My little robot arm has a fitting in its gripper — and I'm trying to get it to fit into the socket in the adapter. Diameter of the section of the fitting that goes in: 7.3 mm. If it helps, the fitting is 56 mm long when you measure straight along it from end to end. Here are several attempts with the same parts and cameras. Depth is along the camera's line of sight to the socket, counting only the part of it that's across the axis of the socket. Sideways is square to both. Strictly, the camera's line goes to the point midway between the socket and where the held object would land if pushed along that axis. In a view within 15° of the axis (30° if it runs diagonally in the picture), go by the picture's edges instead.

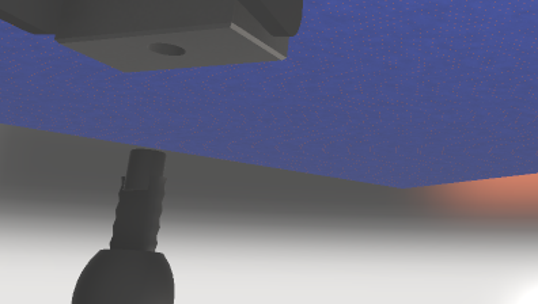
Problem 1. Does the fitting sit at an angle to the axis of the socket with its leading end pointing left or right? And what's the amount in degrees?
0°

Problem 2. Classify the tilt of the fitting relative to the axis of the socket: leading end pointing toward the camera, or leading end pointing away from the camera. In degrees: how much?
0°
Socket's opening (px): (166, 49)
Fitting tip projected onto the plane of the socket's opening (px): (164, 57)

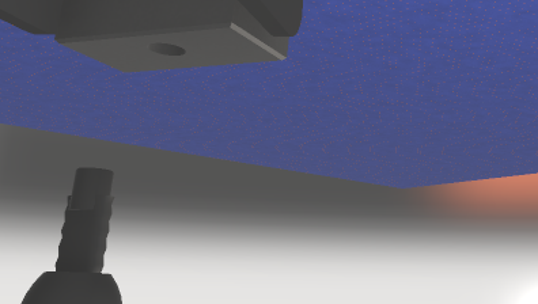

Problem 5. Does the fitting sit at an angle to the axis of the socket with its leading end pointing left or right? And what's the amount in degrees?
Left, 1°

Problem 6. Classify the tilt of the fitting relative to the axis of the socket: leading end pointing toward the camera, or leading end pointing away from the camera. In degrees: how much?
Toward, 1°
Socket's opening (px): (166, 49)
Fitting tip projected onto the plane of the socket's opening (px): (117, 53)

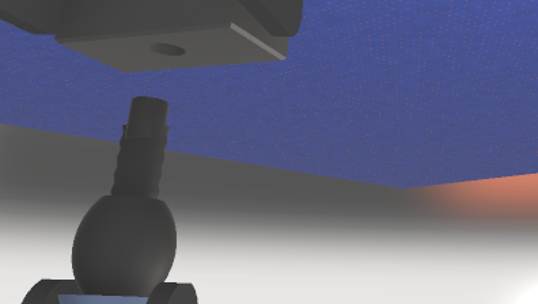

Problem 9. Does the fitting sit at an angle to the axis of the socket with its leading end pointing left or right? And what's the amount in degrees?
0°

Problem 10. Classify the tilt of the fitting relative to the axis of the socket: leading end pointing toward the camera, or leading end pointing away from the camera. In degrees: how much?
0°
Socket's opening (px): (166, 49)
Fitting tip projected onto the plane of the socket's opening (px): (159, 49)

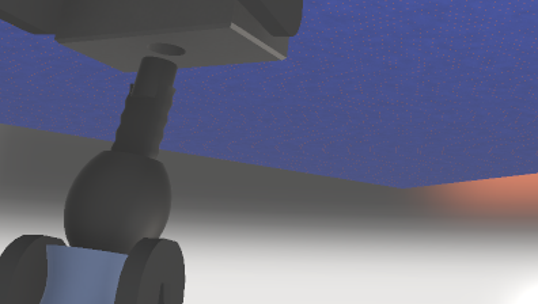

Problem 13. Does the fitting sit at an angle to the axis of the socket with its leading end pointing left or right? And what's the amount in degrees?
Right, 6°
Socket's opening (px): (166, 49)
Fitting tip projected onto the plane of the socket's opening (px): (163, 43)

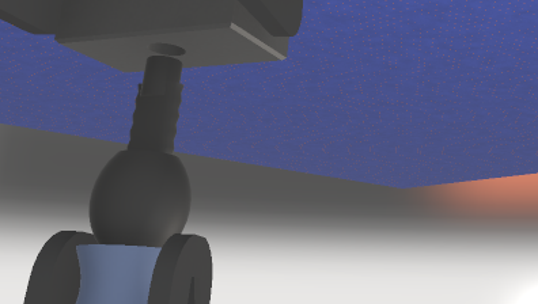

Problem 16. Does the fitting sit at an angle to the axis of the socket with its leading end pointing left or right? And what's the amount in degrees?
0°

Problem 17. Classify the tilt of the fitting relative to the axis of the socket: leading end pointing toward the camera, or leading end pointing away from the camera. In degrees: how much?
0°
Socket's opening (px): (166, 49)
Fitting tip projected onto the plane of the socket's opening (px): (166, 49)

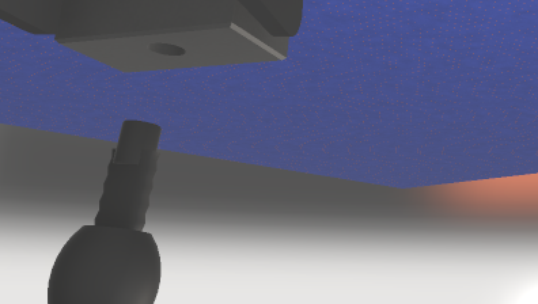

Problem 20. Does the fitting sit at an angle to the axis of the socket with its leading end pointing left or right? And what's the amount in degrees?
Right, 3°

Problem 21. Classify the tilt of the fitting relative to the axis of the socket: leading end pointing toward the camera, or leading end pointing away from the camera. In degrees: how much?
Toward, 2°
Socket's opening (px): (166, 49)
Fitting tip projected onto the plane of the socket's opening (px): (157, 38)

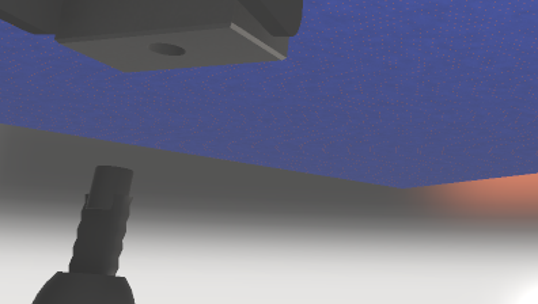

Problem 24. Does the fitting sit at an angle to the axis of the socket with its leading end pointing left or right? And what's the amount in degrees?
Right, 2°

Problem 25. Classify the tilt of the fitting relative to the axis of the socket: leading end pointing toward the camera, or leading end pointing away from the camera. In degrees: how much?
Toward, 1°
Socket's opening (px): (166, 49)
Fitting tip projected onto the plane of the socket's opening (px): (136, 46)

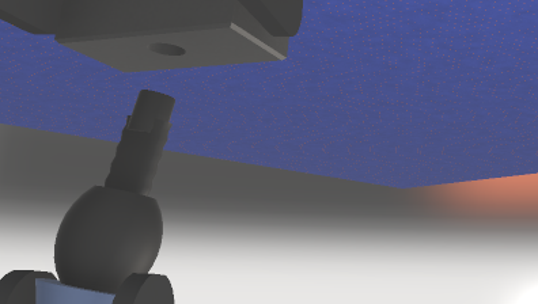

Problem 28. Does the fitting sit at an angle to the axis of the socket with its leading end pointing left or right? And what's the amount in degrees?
Right, 8°

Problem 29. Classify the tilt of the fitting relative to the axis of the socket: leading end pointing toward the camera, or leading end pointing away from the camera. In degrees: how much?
Toward, 4°
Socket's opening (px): (166, 49)
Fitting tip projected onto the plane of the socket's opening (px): (166, 47)
